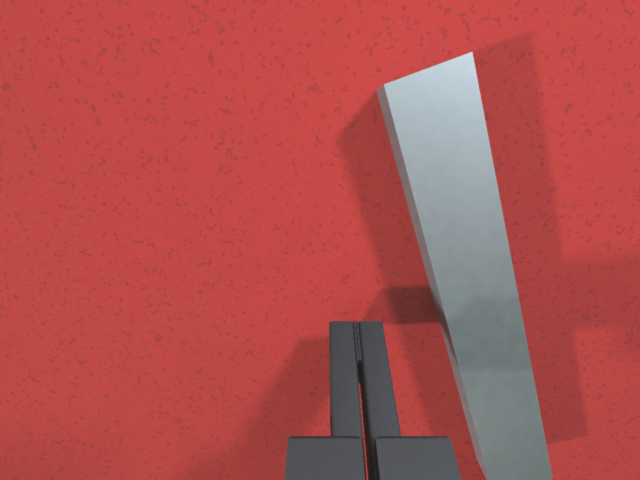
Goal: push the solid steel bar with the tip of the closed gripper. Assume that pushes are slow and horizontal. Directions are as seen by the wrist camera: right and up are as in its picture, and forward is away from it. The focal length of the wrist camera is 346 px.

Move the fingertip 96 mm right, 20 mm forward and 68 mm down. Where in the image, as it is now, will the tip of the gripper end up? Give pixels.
(570, 476)

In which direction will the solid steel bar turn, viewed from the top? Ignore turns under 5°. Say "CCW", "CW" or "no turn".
CCW
